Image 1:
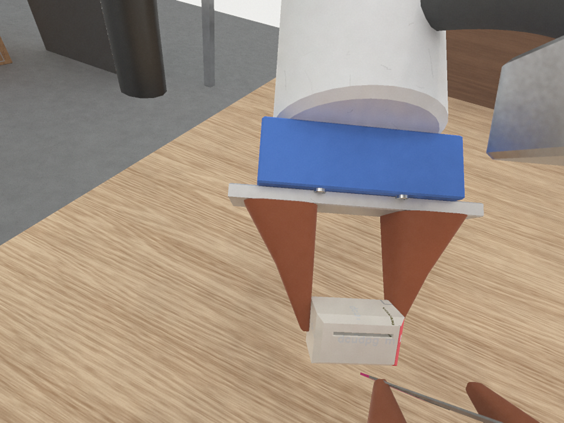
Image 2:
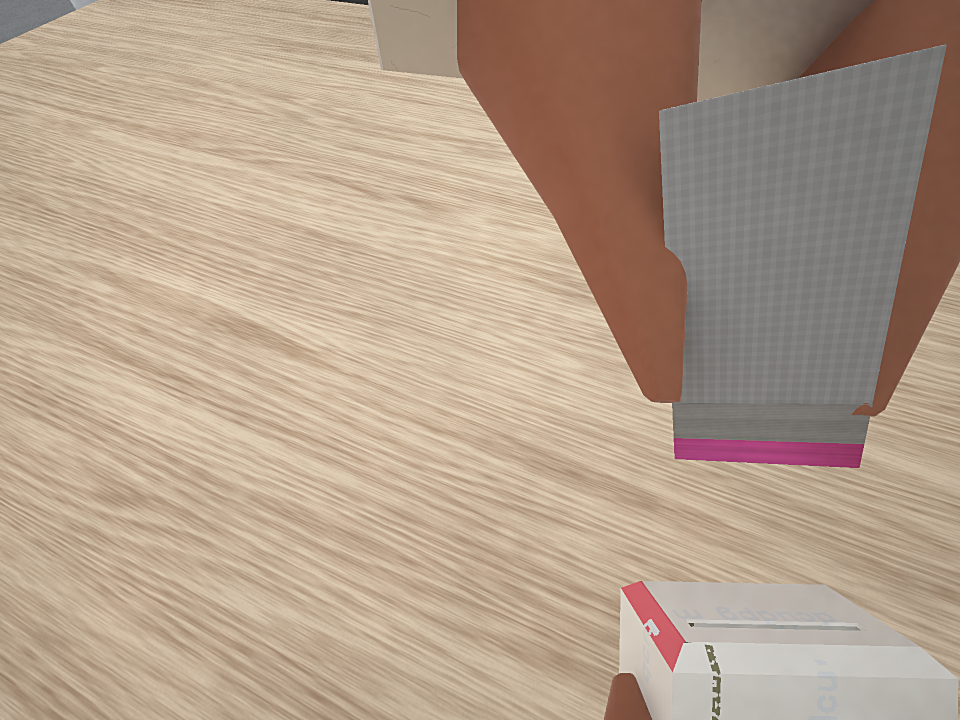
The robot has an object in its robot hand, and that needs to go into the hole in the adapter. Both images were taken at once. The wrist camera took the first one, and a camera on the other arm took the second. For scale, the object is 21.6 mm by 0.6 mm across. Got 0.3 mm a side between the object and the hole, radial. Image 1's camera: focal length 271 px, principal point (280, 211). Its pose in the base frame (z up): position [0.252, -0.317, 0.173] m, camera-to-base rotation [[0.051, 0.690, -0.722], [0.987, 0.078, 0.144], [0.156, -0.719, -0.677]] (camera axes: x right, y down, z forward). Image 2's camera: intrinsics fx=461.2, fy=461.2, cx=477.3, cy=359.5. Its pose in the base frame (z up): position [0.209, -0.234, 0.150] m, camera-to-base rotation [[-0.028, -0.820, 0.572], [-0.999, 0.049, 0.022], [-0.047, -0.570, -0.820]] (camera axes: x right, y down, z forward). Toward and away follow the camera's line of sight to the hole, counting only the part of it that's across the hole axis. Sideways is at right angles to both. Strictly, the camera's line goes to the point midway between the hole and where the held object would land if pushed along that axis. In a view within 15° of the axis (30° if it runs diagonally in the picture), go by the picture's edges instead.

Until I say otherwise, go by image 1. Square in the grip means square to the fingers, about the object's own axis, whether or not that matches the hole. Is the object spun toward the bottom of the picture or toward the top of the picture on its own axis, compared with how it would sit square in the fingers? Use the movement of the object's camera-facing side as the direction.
up
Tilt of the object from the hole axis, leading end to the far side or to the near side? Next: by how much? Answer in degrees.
far side, 16°
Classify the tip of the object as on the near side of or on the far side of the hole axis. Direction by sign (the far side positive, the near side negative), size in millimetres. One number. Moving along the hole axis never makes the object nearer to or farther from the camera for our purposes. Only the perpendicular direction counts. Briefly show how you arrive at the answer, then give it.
Image 1: leading end at (390, 386), hole at (363, 335)
Image 2: leading end at (760, 461), hole at (774, 624)
Let g be the gap along the axis, d the offset away from image 1's camera, and s the offset to the right in image 1
s ≈ -0.8 mm
In image 1 it looks 14.8 mm out along the axis: 0.62 g + 0.79 d = 14.8
In image 2 it looks 19.6 mm out along the axis: 0.9 g + 0.16 d - 0.4 s = 19.6
Solving: g = 21.0 mm, d = 2.2 mm
Answer: 2.2
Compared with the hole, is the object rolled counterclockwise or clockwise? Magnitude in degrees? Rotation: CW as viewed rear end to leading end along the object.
clockwise, 22°
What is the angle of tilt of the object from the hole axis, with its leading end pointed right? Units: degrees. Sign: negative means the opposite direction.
-28
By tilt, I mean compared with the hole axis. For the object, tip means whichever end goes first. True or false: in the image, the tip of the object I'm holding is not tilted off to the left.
False
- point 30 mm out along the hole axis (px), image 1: (406, 405)
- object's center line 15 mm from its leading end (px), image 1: (434, 401)
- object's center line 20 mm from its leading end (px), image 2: (769, 333)
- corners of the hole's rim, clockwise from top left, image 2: (688, 620), (855, 624), (863, 629), (692, 625)
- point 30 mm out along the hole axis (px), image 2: (778, 396)
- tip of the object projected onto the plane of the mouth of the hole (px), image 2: (757, 614)
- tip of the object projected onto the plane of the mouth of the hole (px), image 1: (364, 341)
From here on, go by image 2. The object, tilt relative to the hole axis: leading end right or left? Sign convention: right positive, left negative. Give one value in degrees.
-2
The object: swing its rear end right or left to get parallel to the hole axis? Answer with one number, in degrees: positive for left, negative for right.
2
